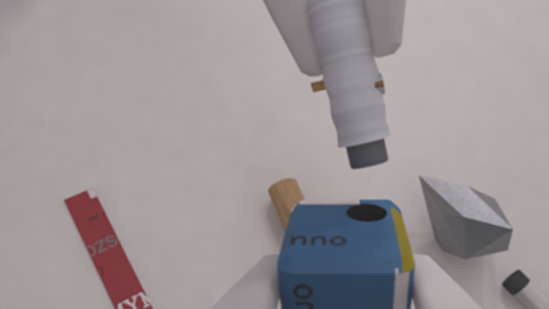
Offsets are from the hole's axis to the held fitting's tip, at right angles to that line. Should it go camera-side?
Yes.
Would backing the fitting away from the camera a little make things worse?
Yes
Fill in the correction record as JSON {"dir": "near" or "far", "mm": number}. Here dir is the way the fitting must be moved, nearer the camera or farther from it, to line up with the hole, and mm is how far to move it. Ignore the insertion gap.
{"dir": "near", "mm": 5}
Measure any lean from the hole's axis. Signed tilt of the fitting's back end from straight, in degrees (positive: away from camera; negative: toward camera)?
+13°
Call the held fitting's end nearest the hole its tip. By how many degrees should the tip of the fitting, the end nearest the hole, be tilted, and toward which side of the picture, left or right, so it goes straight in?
14° to the left
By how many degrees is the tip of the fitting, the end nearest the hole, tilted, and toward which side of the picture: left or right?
14° to the right
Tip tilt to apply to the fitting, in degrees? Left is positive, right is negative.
+14°
